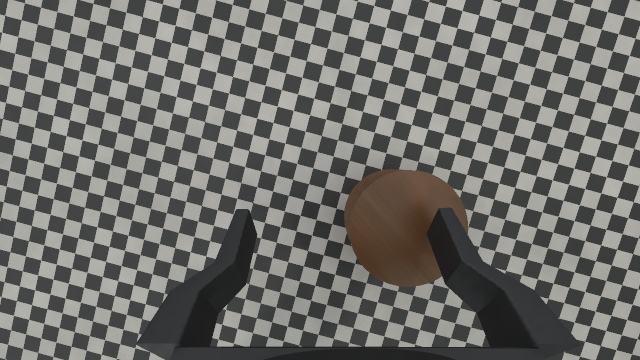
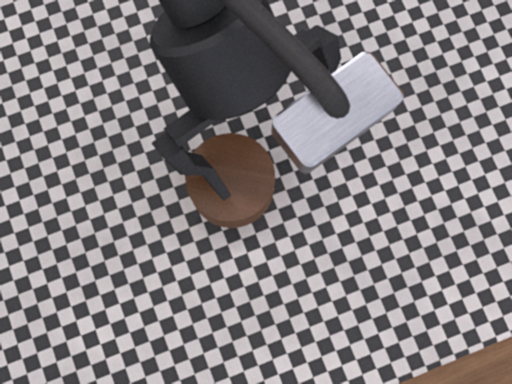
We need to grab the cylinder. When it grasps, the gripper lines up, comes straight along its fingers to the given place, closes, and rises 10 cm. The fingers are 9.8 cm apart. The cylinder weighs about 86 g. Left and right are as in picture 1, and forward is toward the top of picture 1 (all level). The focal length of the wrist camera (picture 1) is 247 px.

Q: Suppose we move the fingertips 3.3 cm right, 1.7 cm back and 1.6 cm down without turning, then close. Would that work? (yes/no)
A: yes
